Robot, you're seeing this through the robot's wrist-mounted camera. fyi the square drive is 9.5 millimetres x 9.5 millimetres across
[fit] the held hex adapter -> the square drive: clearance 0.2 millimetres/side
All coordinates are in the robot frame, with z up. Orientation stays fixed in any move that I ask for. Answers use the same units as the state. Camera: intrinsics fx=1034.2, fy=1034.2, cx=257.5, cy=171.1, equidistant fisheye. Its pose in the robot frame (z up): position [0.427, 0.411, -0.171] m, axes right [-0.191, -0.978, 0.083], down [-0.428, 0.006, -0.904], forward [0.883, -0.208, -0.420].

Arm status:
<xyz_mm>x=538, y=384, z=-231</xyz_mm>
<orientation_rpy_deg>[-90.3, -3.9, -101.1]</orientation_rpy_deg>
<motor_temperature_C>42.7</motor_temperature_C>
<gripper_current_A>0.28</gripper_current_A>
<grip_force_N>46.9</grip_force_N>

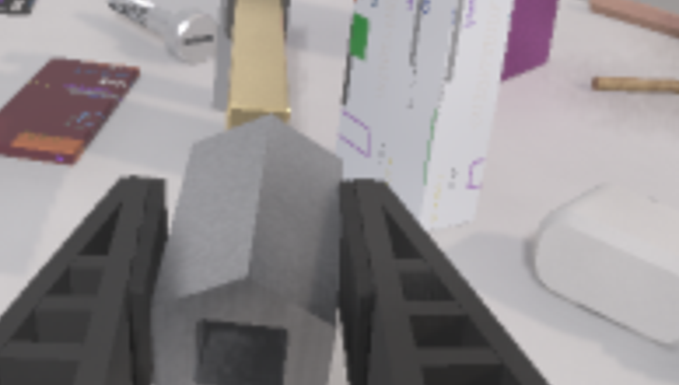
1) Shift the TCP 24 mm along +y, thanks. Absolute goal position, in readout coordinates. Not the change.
x=538, y=408, z=-231

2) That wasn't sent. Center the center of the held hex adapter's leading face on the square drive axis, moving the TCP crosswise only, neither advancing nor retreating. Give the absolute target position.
x=538, y=385, z=-232
